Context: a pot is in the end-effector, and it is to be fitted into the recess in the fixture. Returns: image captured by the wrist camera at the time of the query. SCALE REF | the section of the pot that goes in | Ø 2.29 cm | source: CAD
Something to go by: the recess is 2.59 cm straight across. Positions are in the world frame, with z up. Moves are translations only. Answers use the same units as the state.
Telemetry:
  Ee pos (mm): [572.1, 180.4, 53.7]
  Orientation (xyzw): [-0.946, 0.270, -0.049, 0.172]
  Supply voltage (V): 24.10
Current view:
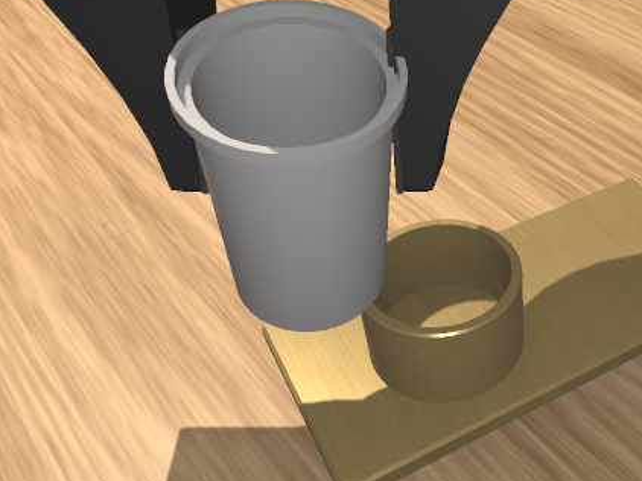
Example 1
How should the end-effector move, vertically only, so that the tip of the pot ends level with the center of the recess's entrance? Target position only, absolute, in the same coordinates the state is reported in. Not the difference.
[572.1, 180.4, 41.6]

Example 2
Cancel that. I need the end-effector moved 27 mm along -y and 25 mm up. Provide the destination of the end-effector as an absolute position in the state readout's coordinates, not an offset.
[572.1, 153.4, 78.7]
